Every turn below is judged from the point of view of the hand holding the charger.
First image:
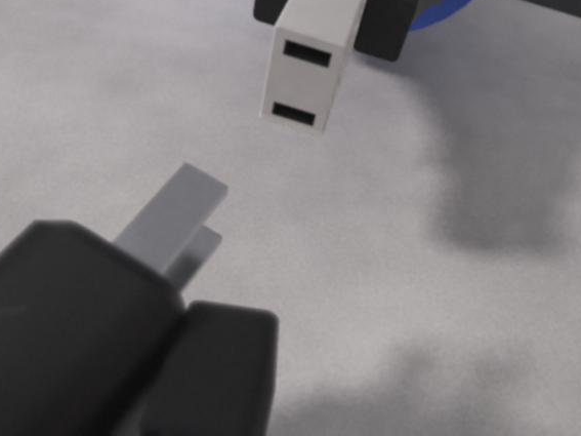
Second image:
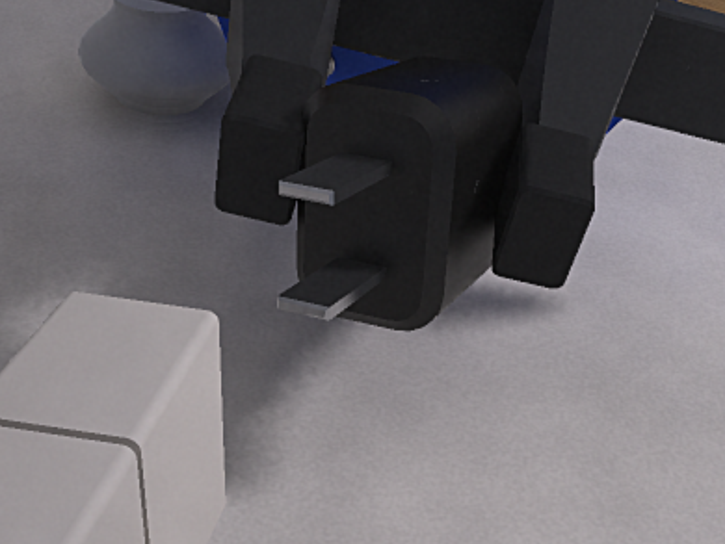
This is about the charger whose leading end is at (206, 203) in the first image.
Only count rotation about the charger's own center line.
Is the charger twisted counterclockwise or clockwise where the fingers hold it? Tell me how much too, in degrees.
Clockwise, 9.9 degrees

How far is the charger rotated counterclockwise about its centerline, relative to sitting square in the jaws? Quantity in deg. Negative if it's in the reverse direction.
-9.9
